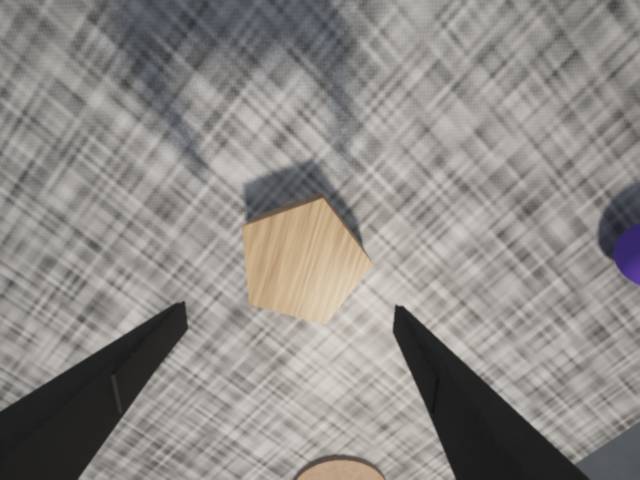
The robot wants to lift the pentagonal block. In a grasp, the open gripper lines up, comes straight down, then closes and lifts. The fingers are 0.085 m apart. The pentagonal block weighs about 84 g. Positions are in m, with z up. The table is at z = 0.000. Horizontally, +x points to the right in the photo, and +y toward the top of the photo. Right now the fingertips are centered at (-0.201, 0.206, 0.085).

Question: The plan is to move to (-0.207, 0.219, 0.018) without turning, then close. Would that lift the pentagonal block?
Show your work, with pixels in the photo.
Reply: Open fingertips: (223, 241) and (357, 244)
Their height above the table: 0.018 m
Way in: a finger hits the pentagonal block at (361, 249).
Answer: No
